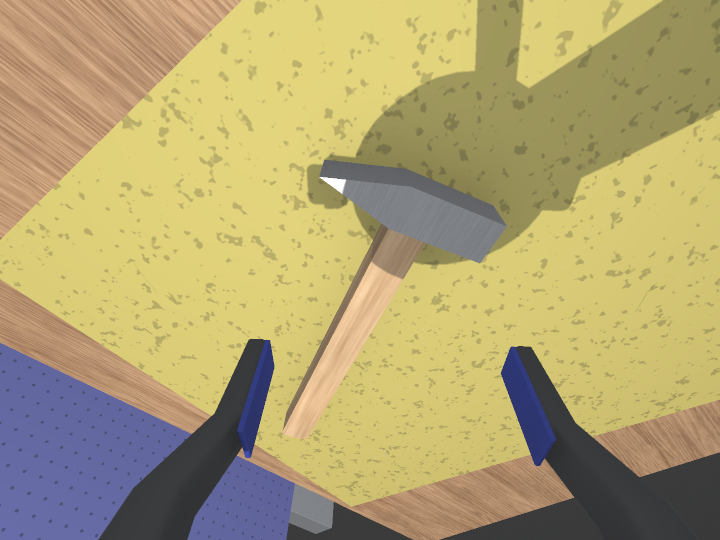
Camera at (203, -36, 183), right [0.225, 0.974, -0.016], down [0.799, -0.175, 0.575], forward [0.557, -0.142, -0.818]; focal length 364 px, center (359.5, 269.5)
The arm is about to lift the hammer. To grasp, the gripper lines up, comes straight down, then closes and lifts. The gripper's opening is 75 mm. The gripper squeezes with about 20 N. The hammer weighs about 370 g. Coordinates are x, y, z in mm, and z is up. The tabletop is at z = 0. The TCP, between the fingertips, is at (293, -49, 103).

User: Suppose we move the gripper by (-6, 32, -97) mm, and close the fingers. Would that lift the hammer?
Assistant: No

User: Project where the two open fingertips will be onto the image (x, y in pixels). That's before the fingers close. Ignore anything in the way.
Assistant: (366, 195) and (510, 199)

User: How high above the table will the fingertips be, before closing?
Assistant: 6 mm
